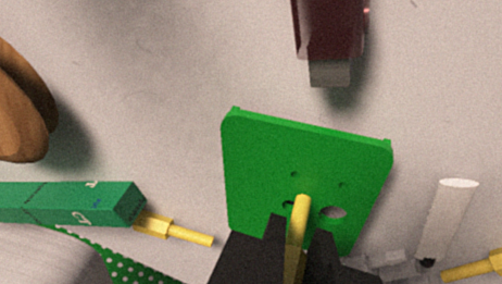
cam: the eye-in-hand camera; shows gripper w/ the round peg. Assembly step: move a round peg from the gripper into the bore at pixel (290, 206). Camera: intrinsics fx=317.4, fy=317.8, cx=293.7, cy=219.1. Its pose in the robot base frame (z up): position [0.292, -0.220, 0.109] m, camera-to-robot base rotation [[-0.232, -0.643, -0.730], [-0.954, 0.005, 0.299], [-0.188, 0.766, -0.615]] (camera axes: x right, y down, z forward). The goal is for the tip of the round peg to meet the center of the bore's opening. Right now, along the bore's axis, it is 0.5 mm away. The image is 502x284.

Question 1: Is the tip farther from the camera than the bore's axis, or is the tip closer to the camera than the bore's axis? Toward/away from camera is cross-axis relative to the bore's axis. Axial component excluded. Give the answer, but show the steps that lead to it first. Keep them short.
Tip at (303, 199), bore at (290, 206)
Gap along the axis ≈ 0.5 mm
Pushed straight in, it lands at (303, 198)
Its miss has a component of 10.5 px closer to the camera
Scale that way ≈ 1.4 px/mm
Offset = 10.5 / 1.4 = 7.5 mm
So: Closer
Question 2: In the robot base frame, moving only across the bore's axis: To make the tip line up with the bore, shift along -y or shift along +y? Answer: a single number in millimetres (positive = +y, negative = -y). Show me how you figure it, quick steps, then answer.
Move right ≈ -5.3 mm, along [-0.38, -0.92, 0.00]
Move farther from the camera ≈ 7.5 mm, along [-0.92, 0.38, 0.00]
y: -5.3 × -0.92 + 7.5 × 0.38 = 7.7 mm
So: 7.7
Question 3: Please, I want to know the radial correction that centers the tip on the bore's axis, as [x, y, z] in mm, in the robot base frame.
[-4.9, 7.8, 0.0]
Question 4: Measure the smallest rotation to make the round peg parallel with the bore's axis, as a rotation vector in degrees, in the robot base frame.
[2, 5, 0]
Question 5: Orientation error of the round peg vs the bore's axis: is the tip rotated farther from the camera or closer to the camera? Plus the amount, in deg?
6 degrees closer
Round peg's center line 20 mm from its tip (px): (295, 236)
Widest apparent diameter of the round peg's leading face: 16 px
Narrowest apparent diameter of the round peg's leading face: 9 px
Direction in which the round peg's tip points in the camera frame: [0.20, -0.82, 0.53]
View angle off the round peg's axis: 54 degrees
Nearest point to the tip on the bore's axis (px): (290, 206)
